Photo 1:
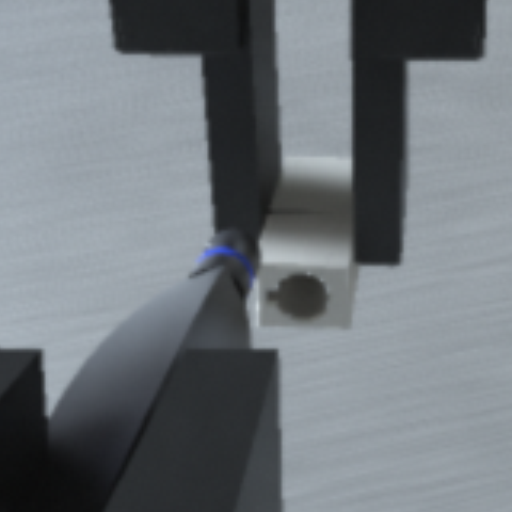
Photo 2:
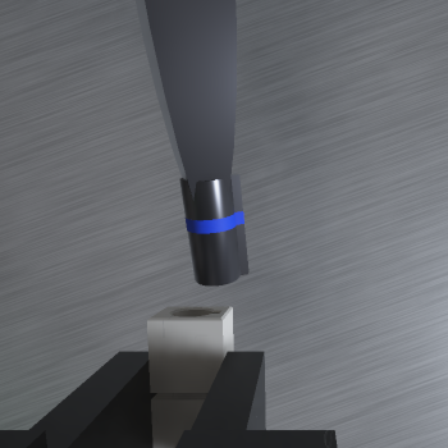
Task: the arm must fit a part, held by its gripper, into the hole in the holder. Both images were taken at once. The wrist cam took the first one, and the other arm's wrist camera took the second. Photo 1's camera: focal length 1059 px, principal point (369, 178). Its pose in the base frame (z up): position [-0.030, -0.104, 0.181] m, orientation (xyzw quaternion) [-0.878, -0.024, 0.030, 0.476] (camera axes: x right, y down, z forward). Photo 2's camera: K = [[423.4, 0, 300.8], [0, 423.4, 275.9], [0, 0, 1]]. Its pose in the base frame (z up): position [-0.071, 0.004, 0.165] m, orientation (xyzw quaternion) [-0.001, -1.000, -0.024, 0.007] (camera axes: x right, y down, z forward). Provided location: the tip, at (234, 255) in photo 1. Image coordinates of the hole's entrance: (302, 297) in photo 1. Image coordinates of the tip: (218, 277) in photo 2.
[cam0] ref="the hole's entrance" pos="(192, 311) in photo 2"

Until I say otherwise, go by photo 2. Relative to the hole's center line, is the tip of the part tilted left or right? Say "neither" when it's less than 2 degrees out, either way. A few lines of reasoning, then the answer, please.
Tip at (218, 277)
30 mm back along its center line: (192, 76)
If it were straight, that would be at (213, 85)
The difference has a component of 20.6 px left
At about 7.02 px/mm, that's 20.6 / 7.02 = 2.9 mm
Its back end leans asin(2.9 / 30) = 6° that way, so its tip points right
Final answer: Right
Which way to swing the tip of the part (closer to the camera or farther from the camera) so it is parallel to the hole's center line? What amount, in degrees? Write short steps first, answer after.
If it were straight, the part would be seen about 82° from end-on
It's seen about 69° from end-on
Its back end leans 82 - 69 = 13° closer to the camera, so its tip points farther from the camera
Final answer: 13 degrees closer
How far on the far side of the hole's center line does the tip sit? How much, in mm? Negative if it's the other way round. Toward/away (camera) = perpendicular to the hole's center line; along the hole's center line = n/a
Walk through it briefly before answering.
Photo 2: tip at (218, 277), hole at (192, 311)
Photo 1: tip at (234, 255), hole at (302, 297)
Let g be the gap along the axis, d the offset away from photo 2's camera, and s the offset to the right in photo 2
s ≈ 4.6 mm
In photo 2 it looks 5.4 mm out along the axis: 0.98 g + 0.21 d - 0.01 s = 5.4
In photo 1 it looks -3.5 mm out along the axis: 0.58 g + 0.73 d + 0.35 s = -3.5
Solving: g = 8.5 mm, d = -13.8 mm
Final answer: -13.8
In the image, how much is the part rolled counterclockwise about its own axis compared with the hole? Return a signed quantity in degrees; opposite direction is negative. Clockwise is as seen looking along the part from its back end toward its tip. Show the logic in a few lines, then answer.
Across its tip, its midline runs from (191, 282) to (244, 272)
Matched to the hole, that would run from (191, 278) to (244, 276)
So it's rolled about 22° counterclockwise
Final answer: +22
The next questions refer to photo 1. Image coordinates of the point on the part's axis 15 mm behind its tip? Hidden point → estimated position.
(214, 294)
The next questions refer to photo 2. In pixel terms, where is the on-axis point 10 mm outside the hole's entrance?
(190, 261)
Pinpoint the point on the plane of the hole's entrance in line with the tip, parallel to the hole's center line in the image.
(219, 327)
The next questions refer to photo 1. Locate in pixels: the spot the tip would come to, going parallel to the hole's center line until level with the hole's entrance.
(245, 223)
